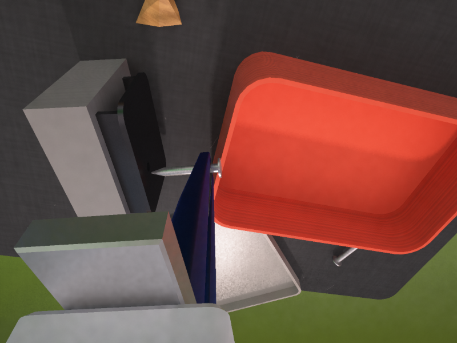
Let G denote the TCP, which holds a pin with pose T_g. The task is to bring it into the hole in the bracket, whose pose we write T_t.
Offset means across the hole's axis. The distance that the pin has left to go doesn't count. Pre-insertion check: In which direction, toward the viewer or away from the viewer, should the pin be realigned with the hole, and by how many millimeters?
Away from the viewer, 4 mm
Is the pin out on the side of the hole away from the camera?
No
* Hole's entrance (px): (148, 167)
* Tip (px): (151, 172)
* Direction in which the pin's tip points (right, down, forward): [-1.00, 0.07, 0.06]
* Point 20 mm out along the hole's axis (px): (184, 165)
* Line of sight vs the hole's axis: 73.3 degrees
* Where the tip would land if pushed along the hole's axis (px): (146, 172)
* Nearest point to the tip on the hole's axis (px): (153, 166)
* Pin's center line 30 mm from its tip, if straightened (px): (207, 170)
